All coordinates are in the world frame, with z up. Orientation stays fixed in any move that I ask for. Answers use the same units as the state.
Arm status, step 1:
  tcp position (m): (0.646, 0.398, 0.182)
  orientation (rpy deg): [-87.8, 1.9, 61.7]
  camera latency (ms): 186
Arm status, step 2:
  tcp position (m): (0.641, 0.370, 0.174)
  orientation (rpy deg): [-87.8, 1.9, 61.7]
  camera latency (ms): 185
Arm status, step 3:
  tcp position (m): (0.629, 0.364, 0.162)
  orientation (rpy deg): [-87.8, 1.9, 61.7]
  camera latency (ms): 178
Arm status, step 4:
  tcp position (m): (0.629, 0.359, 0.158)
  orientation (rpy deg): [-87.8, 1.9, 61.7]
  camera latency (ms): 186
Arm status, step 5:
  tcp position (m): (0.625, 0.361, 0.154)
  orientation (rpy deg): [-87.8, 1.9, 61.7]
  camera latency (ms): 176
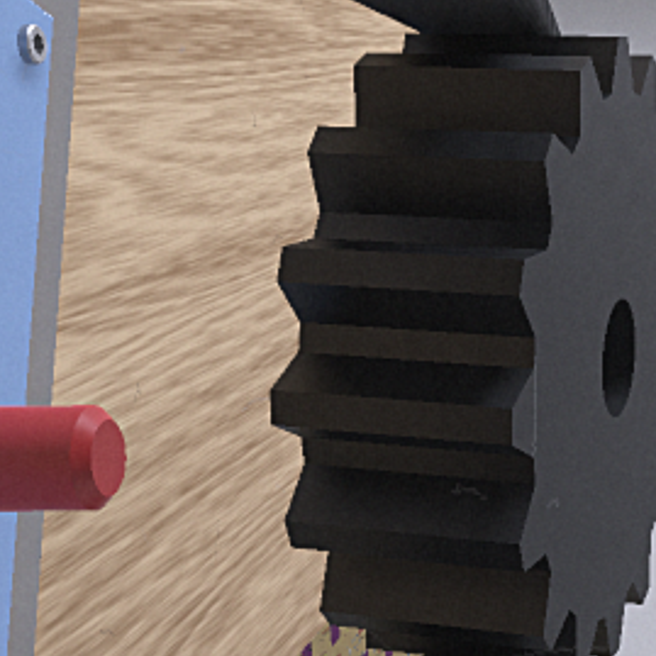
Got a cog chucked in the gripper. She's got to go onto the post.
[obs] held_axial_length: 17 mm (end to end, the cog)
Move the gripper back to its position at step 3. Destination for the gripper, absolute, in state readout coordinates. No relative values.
(0.629, 0.364, 0.162)
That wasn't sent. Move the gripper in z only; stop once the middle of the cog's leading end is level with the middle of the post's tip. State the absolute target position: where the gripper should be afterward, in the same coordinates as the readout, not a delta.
(0.625, 0.361, 0.125)
